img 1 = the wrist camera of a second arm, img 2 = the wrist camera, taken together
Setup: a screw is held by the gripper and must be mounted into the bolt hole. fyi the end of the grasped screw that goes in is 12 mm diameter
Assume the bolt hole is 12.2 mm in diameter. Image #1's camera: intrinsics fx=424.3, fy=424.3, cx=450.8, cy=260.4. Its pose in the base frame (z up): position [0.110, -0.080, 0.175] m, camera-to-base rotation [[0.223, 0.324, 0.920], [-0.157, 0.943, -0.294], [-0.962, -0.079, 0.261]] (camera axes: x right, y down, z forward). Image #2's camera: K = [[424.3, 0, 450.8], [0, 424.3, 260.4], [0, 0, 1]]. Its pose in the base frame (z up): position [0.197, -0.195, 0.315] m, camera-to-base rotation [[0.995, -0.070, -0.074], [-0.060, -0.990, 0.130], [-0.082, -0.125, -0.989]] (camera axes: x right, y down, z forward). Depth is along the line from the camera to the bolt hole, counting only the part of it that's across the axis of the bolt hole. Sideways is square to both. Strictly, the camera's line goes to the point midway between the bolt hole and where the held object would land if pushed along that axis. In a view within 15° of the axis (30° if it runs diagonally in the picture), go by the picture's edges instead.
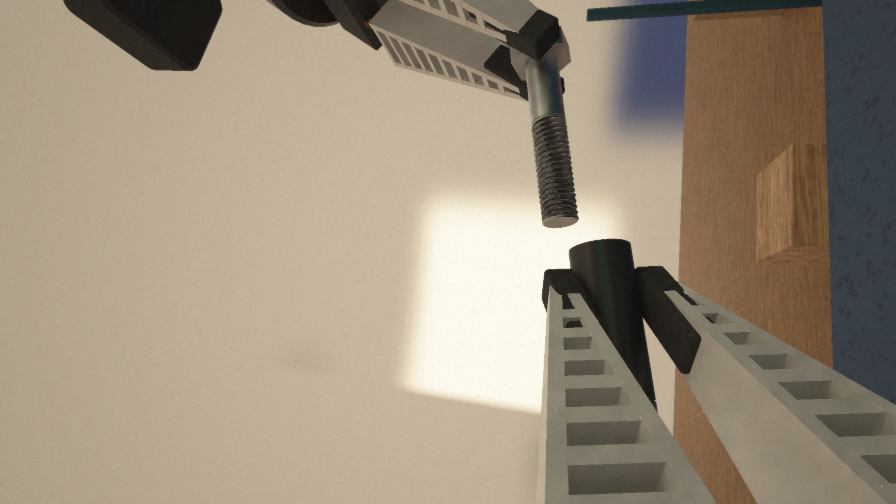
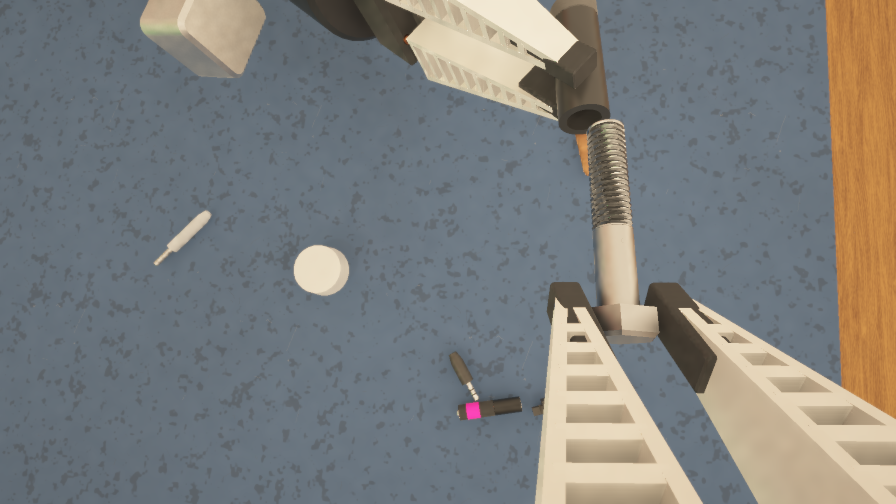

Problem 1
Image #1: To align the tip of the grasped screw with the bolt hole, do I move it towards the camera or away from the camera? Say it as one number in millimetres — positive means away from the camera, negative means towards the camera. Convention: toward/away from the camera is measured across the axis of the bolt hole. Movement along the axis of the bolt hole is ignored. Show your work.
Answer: Image #1: tip at (560, 222), bolt hole at (598, 248)
Image #2: tip at (605, 129), bolt hole at (584, 120)
Let g be the gap along the axis, d the offset away from image #1's camera, and s the offset to the right in image #1
s ≈ -10.5 mm
In image #1 it looks 9.9 mm out along the axis: 0.96 g - 0.29 d - 0.01 s = 9.9
In image #2 it looks 6.2 mm across the axis (right is positive): 0.94 d - 0.35 s = 6.2
Solving: g = 11.0 mm, d = 2.7 mm
So: -2.7

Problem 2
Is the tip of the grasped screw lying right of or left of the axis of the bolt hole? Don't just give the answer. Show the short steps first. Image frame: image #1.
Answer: Tip at (560, 222), bolt hole at (598, 248)
Gap along the axis ≈ 11.1 mm
Pushed straight in, it lands at (564, 255)
Its miss has a component of 35.4 px left
Scale that way ≈ 3.39 px/mm
Offset = 35.4 / 3.39 = 10.4 mm
So: left

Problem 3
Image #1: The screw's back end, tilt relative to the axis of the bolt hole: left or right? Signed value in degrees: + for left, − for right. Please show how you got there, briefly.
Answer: Tip at (560, 222)
50 mm back along its center line: (544, 88)
If it were straight, that would be at (545, 92)
The difference has a component of 0.9 px left
At about 2.93 px/mm, that's 0.9 / 2.93 = 0.3 mm
Its back end leans asin(0.3 / 50) = 0° that way
So: 0

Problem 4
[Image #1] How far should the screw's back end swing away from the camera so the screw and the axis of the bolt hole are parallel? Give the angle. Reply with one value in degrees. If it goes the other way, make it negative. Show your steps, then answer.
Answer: Tip at (560, 222)
50 mm back along its center line: (544, 88)
If it were straight, that would be at (545, 92)
The difference has a component of 3.7 px towards the camera
At about 1.81 px/mm, that's 3.7 / 1.81 = 2.0 mm
Its back end leans asin(2.0 / 50) = 2° that way, so its tip points away from the camera
So: 2
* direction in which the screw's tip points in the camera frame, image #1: [0.05, 0.97, -0.25]
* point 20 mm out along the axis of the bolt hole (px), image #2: (589, 169)
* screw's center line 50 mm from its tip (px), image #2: (615, 275)
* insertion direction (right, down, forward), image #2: [0.01, -0.95, 0.30]
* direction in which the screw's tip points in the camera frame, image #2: [0.05, -0.95, 0.31]
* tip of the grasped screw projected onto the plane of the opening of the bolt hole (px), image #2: (601, 101)
